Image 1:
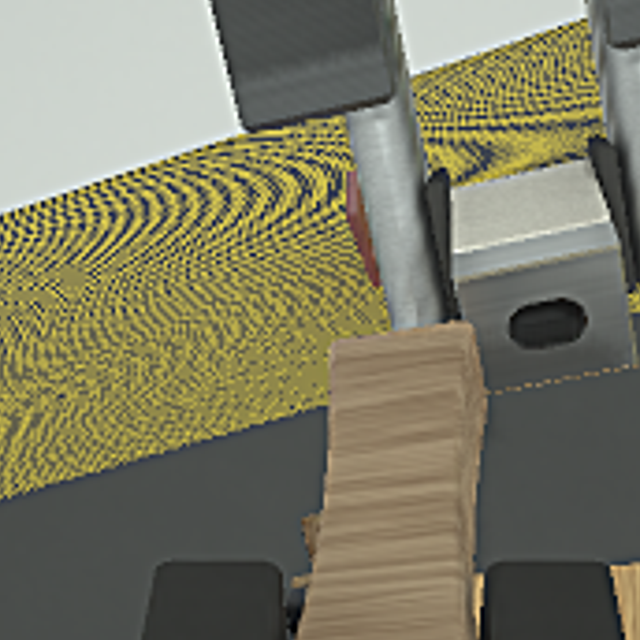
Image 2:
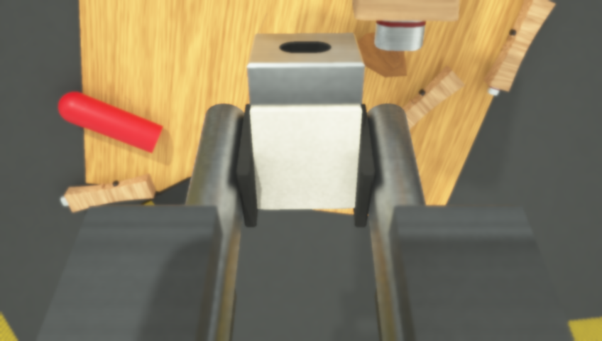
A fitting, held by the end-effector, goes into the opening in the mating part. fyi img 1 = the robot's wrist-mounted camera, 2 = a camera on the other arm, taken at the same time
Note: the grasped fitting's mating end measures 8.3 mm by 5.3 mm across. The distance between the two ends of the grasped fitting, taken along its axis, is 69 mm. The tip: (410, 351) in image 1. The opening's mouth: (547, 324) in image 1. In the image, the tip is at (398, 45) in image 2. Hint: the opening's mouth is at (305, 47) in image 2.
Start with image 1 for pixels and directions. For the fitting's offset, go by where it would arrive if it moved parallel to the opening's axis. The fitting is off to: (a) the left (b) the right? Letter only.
a
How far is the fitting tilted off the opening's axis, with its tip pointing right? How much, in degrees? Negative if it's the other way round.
0
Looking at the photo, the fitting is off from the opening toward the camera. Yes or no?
No
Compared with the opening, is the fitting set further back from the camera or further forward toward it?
Further back
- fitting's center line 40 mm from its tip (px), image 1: (396, 579)
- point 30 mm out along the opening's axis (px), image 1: (575, 476)
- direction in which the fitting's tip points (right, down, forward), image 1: [0.05, -0.51, 0.86]
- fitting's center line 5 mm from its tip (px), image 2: (401, 16)
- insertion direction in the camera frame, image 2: [0.00, 0.83, 0.55]
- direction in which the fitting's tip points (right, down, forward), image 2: [0.00, 0.83, 0.55]
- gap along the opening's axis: 0.2 mm
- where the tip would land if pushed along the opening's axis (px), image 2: (398, 46)
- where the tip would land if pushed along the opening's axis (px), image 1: (410, 350)
